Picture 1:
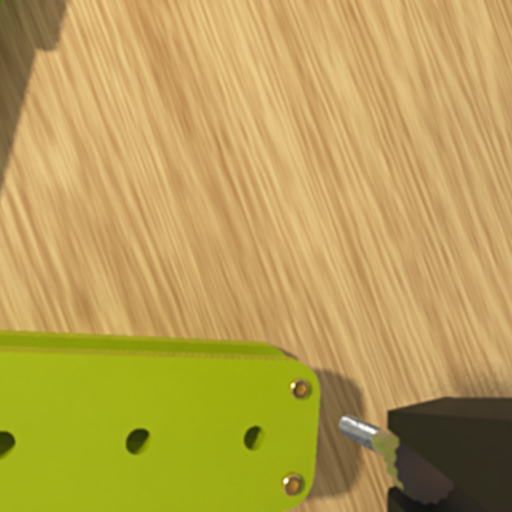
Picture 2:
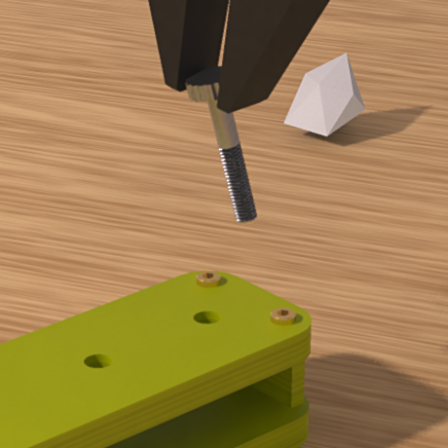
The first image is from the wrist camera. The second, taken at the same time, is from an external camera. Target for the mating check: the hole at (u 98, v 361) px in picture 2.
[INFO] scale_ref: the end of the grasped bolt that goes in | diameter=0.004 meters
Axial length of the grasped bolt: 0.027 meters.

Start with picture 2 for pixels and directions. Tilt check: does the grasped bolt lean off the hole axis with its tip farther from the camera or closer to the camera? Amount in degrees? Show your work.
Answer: If it were straight, the grasped bolt would be seen about 66° from end-on
It's seen about 69° from end-on
Its rear end leans 69 - 66 = 3° farther from the camera, so its tip points closer to the camera
Final answer: 3° closer
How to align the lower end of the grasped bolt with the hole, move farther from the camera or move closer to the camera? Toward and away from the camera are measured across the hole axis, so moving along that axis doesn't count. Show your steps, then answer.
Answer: Picture 2: tip at (246, 218), hole at (98, 361)
Picture 1: tip at (348, 425), hole at (138, 441)
Let g be the gap along the axis, d the offset away from picture 2's camera, and s the offset to the right in picture 2
s ≈ 25.4 mm
In picture 2 it looks 24.1 mm out along the axis: 0.88 g + 0.48 d - 0.02 s = 24.1
In picture 1 it looks 39.1 mm across the axis (right is positive): 0.81 d + 0.58 s = 39.1
Solving: g = 11.6 mm, d = 30.1 mm
Final answer: Closer
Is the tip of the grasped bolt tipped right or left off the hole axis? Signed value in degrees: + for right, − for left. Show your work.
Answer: Tip at (246, 218)
20 mm back along its center line: (221, 112)
If it were straight, that would be at (248, 111)
The difference has a component of 26.3 px left
At about 5.88 px/mm, that's 26.3 / 5.88 = 4.5 mm
Its rear end leans asin(4.5 / 20) = 13° that way, so its tip points right
Final answer: 13
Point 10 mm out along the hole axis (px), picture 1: (141, 466)
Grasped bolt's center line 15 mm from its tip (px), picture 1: (384, 443)
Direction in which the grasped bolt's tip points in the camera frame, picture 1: [-0.19, 0.32, 0.93]
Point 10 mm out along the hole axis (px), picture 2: (96, 307)
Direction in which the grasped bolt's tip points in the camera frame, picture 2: [0.25, 0.88, 0.40]
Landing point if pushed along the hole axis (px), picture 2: (246, 279)
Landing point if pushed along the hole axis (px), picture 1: (320, 405)
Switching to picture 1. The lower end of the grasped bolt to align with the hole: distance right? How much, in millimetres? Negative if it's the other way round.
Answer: -39.1
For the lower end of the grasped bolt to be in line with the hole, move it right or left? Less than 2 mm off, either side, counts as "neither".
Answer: Left
